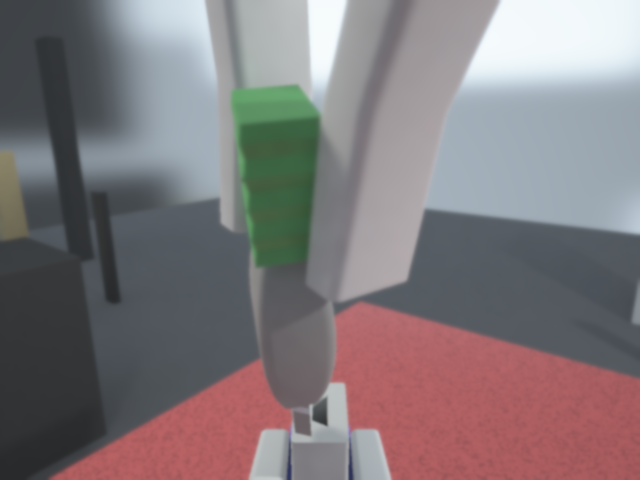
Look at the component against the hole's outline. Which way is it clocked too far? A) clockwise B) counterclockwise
B

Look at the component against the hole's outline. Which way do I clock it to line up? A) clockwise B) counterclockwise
A

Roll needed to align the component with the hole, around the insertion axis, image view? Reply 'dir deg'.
cw 12

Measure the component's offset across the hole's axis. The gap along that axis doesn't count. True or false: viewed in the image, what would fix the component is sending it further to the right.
True

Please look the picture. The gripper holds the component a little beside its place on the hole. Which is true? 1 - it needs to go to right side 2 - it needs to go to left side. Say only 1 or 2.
1

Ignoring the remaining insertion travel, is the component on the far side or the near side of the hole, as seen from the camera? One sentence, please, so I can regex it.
It is on the near side.

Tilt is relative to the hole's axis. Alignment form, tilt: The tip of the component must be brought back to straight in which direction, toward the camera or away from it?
The tip must be brought back 10° toward the camera.

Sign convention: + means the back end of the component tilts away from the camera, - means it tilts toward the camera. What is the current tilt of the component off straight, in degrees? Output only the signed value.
-10

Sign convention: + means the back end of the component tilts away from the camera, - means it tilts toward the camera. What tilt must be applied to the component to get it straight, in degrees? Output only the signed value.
+10

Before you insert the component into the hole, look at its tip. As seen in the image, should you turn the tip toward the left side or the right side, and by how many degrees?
The left side, 2 degrees
